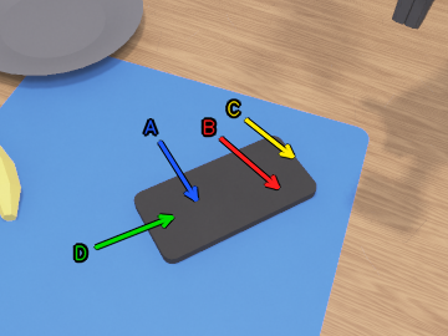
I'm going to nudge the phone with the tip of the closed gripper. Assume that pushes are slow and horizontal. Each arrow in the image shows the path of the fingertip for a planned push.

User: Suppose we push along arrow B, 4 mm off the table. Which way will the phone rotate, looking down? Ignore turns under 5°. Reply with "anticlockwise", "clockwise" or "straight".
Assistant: clockwise
